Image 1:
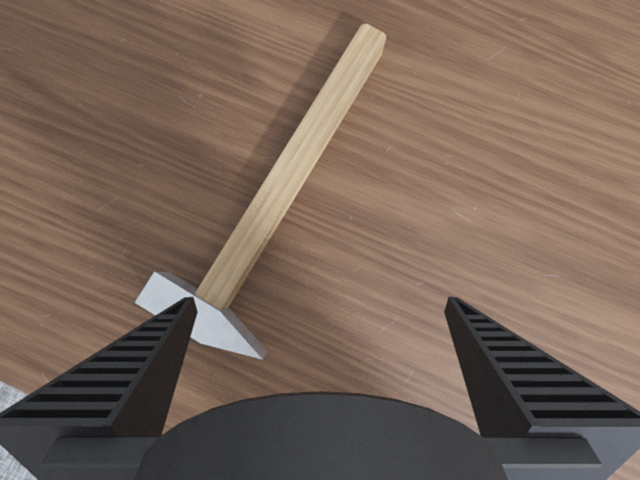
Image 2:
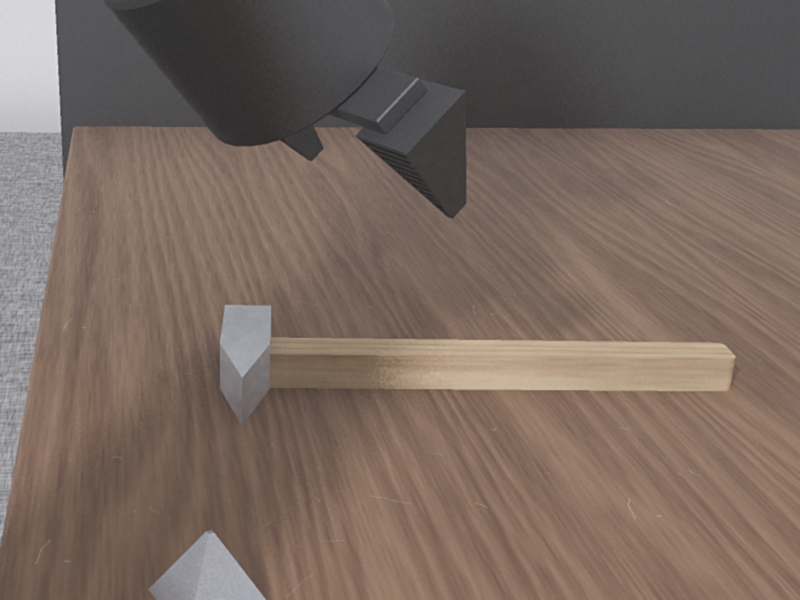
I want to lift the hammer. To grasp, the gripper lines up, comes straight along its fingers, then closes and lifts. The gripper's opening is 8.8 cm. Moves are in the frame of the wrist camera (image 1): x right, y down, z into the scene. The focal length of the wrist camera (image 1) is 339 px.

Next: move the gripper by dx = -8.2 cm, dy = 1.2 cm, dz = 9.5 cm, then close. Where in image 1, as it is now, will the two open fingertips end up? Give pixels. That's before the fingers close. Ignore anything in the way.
[121, 295] and [260, 295]

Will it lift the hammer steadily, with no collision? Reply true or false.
true
